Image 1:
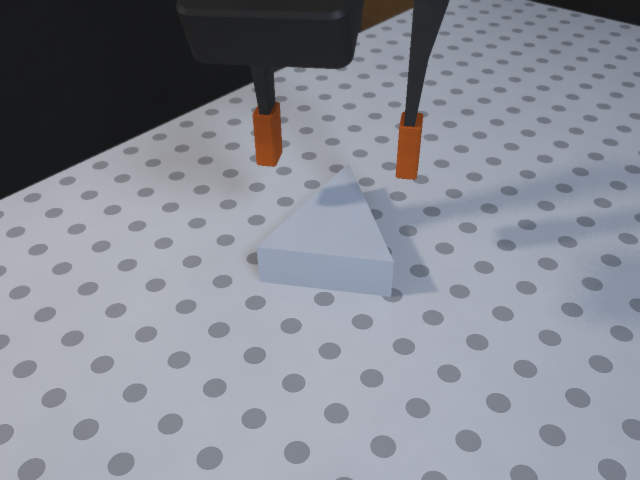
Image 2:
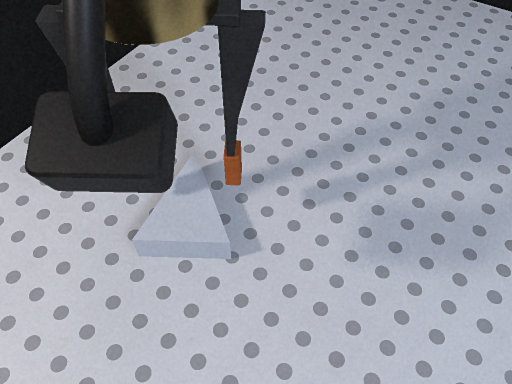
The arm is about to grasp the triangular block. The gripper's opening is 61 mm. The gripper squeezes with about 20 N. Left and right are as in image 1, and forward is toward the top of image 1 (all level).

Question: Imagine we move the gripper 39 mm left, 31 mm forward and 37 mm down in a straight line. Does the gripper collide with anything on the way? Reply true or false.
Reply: true
